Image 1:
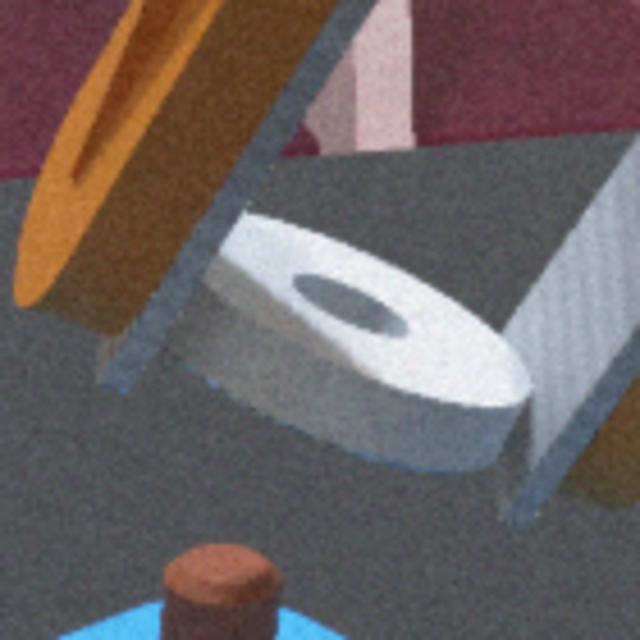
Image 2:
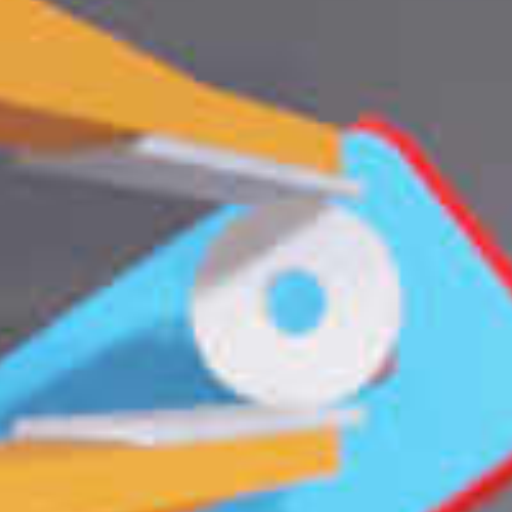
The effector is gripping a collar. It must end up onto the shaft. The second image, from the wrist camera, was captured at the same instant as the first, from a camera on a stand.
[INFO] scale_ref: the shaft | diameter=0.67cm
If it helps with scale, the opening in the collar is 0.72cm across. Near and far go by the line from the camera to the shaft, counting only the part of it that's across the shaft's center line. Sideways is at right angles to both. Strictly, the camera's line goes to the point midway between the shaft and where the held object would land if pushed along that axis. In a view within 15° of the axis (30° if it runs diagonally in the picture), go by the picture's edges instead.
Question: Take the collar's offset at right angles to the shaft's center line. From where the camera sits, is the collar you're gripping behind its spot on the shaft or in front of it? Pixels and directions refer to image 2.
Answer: In front

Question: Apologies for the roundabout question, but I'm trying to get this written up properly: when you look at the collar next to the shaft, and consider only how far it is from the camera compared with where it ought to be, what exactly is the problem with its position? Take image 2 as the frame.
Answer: It's too close to the camera

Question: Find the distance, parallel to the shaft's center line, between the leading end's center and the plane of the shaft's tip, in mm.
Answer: 14 mm

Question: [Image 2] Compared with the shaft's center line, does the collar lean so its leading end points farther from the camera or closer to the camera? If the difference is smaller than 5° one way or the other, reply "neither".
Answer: Farther

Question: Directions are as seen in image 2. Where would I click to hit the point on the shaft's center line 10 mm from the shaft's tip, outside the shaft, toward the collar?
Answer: (339, 285)

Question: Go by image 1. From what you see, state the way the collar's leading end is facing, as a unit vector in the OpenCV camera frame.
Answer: [-0.46, 0.87, 0.16]

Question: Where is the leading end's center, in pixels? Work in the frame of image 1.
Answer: (317, 374)

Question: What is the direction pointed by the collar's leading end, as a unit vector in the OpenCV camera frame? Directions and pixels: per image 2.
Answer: [-0.01, 0.00, 1.00]

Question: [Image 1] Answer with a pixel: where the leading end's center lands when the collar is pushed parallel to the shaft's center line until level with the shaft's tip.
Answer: (296, 591)

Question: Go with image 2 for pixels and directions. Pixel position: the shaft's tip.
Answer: (354, 319)

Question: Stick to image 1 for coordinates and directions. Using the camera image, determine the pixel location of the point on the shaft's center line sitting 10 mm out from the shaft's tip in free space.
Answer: (238, 406)

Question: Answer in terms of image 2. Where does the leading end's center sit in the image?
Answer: (300, 303)

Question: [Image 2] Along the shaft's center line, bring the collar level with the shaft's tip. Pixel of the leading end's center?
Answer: (323, 348)

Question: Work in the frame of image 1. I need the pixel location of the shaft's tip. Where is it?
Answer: (224, 563)

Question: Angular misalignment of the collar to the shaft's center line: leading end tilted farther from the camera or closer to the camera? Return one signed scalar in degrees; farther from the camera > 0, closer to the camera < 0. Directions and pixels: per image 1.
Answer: -6

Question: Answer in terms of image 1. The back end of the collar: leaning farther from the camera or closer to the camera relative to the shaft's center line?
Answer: Farther

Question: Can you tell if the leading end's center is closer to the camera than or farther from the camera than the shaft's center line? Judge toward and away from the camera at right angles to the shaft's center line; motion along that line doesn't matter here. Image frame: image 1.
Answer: Closer

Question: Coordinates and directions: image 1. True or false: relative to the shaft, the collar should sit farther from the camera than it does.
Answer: True
